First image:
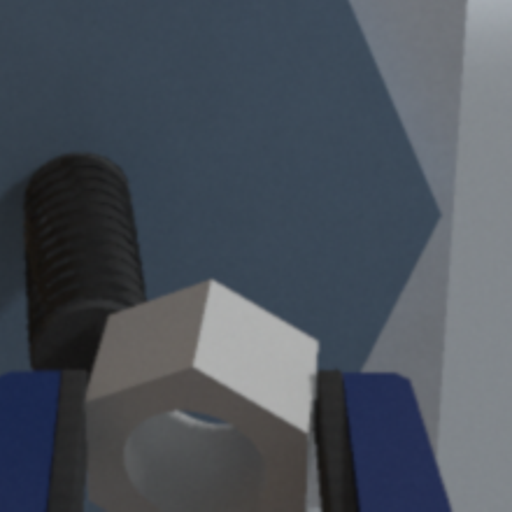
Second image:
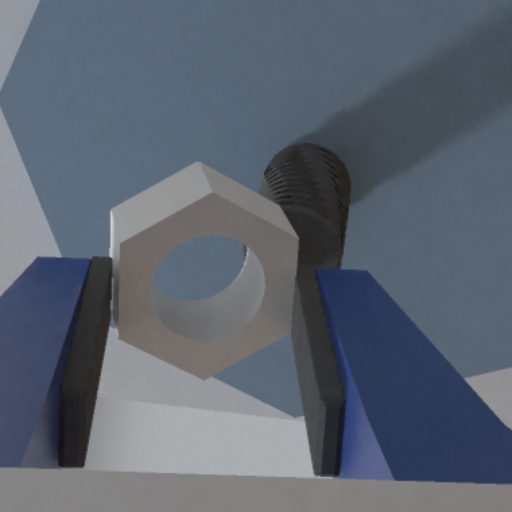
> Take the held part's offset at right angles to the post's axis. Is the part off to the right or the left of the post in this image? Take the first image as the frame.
The right

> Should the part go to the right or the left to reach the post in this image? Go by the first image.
The left

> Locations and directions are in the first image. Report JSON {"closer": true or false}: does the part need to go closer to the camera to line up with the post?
{"closer": true}

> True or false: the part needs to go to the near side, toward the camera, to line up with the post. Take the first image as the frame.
True

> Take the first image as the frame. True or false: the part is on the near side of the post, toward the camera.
False

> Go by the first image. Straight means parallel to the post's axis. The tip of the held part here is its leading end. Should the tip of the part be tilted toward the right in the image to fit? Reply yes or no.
no
